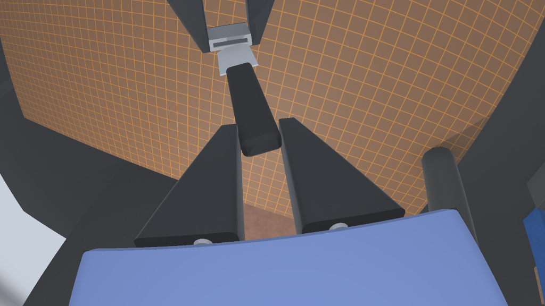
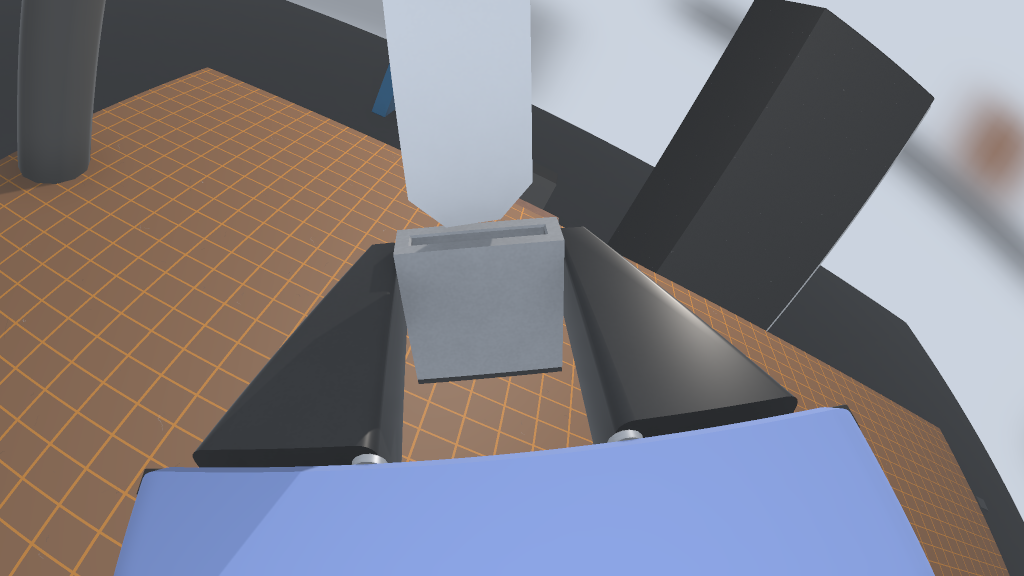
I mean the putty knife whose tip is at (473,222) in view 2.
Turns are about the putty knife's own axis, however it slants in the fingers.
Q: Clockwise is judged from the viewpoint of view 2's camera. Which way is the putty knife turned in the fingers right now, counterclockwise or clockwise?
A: counterclockwise
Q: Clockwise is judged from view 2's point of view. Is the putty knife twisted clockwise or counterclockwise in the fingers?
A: counterclockwise
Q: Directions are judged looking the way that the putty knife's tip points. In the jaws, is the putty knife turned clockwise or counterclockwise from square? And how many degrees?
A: 7.7° counterclockwise
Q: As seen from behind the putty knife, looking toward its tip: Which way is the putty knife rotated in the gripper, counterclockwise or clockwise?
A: counterclockwise
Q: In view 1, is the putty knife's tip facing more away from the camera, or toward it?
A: away
